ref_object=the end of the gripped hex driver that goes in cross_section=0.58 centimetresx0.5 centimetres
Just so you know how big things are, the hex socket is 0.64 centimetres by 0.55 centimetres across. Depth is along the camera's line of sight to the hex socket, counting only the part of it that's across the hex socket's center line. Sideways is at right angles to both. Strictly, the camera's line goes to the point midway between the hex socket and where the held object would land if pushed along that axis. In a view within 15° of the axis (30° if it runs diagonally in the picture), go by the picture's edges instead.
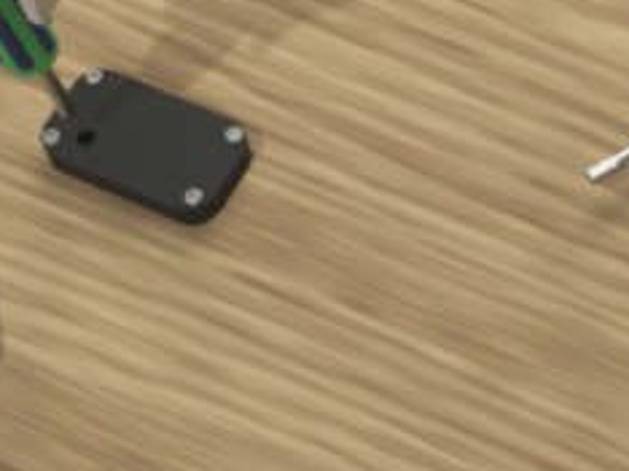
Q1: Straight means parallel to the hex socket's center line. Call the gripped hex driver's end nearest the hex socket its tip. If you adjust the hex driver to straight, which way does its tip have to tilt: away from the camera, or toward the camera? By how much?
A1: Toward the camera, 12 degrees
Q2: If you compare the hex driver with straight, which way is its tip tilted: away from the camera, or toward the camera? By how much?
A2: Away from the camera, 12 degrees
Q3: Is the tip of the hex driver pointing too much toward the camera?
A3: No
